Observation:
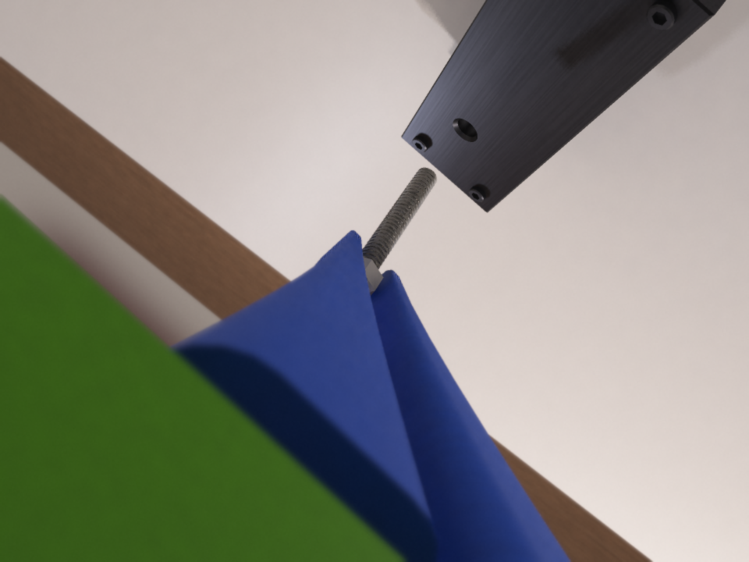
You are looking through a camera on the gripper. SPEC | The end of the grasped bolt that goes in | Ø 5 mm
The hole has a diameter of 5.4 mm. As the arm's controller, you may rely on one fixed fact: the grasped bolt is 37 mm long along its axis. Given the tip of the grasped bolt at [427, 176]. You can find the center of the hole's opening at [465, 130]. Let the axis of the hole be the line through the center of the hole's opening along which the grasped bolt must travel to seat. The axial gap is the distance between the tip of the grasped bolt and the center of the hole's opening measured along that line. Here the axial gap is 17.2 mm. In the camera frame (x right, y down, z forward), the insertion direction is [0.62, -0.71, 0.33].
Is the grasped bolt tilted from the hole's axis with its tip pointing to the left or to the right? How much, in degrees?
left, 5°
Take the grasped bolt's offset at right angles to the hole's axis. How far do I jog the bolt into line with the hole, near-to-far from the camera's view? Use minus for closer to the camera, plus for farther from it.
+3.1 mm
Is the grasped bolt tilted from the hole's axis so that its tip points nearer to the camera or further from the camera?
further
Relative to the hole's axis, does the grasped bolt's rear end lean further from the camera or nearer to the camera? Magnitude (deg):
nearer, 21°
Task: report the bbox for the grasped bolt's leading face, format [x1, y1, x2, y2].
[417, 167, 437, 185]
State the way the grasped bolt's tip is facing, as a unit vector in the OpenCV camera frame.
[0.43, -0.65, 0.63]
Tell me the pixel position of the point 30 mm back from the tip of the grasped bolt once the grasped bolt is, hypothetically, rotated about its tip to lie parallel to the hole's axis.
[341, 272]
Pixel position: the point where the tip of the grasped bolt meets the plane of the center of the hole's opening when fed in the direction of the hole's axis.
[471, 126]
